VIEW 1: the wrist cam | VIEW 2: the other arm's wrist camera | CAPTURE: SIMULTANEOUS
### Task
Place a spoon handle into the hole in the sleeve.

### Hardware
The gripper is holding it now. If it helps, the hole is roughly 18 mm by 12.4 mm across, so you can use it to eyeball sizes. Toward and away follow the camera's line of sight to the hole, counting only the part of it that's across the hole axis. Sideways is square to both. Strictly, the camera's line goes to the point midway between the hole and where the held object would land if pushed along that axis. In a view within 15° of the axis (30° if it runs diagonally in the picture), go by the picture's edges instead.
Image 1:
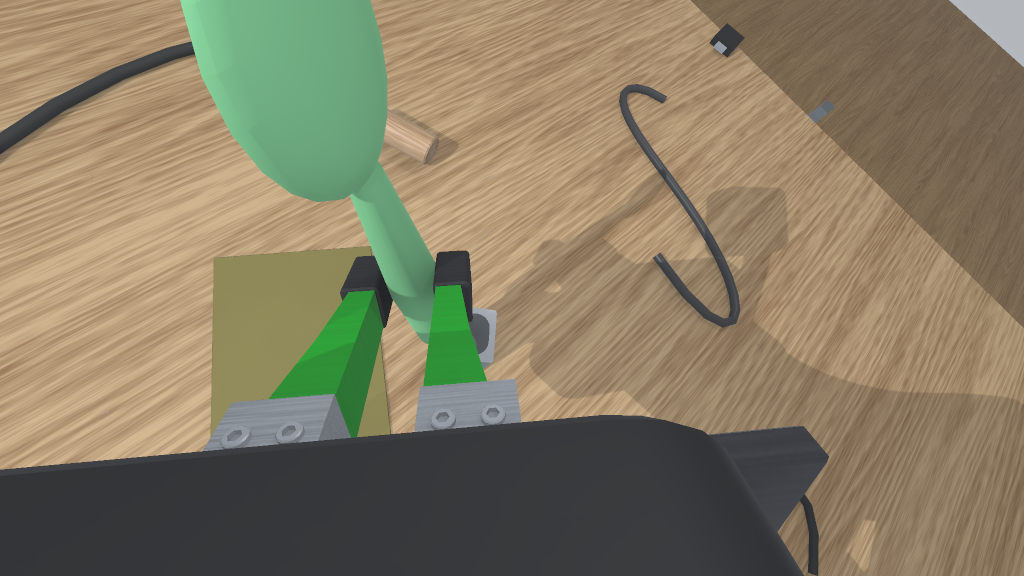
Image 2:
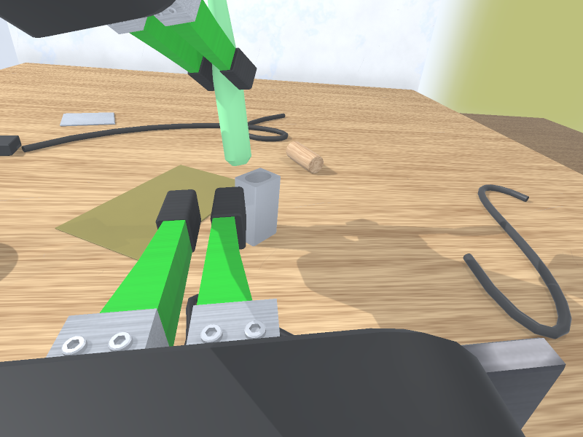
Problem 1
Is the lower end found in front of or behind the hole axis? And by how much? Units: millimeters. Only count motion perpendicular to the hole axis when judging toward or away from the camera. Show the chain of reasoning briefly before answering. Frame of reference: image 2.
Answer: Image 2: lower end at x=239, y=163, hole at x=258, y=177
Image 1: lower end at x=437, y=327, hole at x=474, y=333
Let g be the gap along the axis, d the offset away from image 2's camera, and s the offset to the right in image 2
s ≈ -11.8 mm
In image 2 it looks 7.5 mm out along the axis: 0.91 g + 0.42 d + 0.01 s = 7.5
In image 1 it looks -14.2 mm across the axis (right is positive): -0.95 d + 0.31 s = -14.2
Solving: g = 3.2 mm, d = 11.1 mm
=> 11.1 mm behind
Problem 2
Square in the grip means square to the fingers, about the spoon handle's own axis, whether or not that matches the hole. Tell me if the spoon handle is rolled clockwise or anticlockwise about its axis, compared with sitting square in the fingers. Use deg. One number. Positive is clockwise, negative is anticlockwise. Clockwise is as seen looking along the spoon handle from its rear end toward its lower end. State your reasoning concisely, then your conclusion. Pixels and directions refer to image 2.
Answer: Across its lower end, its midline runs from x=231, y=165 to x=246, y=162
Square in the fingers, that would run from x=234, y=166 to x=244, y=161
So it's rolled about 29° clockwise
=> 29
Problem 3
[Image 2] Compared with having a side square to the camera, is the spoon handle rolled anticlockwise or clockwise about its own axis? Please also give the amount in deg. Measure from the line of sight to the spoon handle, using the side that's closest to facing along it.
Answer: 22° anticlockwise
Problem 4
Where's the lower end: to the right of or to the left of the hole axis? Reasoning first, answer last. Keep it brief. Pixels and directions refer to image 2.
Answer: Lower end at x=239, y=163, hole at x=258, y=177
Gap along the axis ≈ 3.3 mm
Pushed straight in, it lands at x=239, y=168
Its miss has a component of 19.2 px to the left
Scale that way ≈ 1.63 px/mm
Offset = 19.2 / 1.63 = 11.8 mm
=> Left
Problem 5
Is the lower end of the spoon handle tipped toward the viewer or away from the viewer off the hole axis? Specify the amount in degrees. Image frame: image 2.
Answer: 8° toward
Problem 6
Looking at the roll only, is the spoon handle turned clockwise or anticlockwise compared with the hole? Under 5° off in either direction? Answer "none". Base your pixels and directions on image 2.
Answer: Clockwise
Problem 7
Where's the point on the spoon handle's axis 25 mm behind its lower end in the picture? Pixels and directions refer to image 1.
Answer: x=427, y=308
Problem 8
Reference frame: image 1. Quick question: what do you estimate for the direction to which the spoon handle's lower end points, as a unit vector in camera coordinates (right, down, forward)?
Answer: [-0.05, 0.36, 0.93]
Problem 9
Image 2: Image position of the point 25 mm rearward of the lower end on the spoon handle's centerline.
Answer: x=233, y=123
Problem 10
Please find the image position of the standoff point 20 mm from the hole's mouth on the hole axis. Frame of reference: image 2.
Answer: x=259, y=145
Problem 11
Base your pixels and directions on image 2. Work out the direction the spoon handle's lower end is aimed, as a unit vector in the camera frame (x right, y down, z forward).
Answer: [0.07, 0.91, 0.41]
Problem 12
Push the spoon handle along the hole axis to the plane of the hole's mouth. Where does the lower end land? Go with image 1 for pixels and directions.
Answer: x=436, y=329
